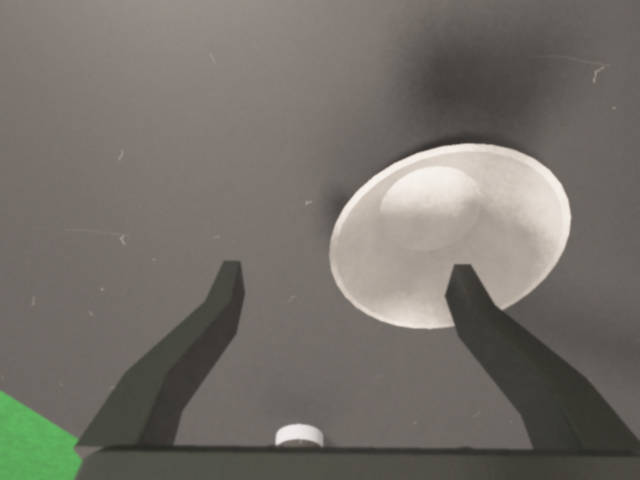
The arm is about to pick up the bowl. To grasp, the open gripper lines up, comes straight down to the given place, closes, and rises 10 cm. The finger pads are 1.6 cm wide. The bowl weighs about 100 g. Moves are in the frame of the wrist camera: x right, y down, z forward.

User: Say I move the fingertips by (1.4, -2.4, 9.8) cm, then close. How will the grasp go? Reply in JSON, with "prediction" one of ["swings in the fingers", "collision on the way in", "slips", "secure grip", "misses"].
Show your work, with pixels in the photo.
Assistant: Open fingertips: (299, 221) and (419, 222)
Their height above the table: 2.2 cm
Way in: clear.
The fingers overlap it by 2.2 cm from their tips.
Width at the pads: 1.9 cm
Once gripped, the pads press on it about 30° from head-on.
Weight: about 100 g
Center of mass: (435, 226), 5.6 cm horizontally from the middle of where it's gripped
That's more twist than the pads can resist.
Answer: {"prediction": "swings in the fingers"}
